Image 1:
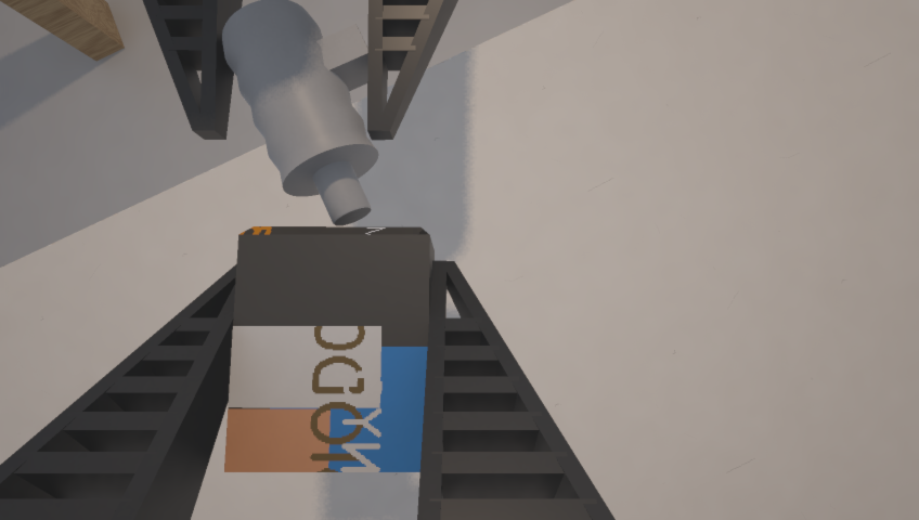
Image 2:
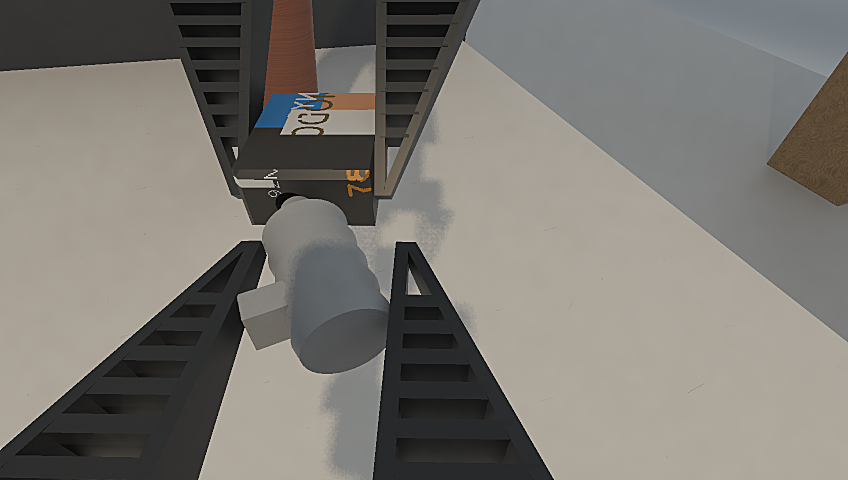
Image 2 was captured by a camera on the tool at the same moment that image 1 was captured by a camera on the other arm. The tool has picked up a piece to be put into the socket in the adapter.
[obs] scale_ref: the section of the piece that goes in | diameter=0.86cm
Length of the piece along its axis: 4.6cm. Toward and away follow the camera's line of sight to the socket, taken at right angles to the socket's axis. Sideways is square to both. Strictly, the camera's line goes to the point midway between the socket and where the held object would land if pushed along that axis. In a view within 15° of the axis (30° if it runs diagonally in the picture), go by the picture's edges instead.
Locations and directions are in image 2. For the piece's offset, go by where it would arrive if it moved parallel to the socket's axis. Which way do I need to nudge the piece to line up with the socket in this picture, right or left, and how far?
Left, 1.3 mm
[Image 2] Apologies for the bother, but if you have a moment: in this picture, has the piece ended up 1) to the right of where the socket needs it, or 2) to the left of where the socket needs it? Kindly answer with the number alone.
1
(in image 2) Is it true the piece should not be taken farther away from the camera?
No
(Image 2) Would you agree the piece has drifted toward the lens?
Yes
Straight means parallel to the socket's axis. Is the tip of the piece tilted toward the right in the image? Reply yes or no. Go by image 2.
no
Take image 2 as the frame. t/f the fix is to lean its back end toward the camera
false
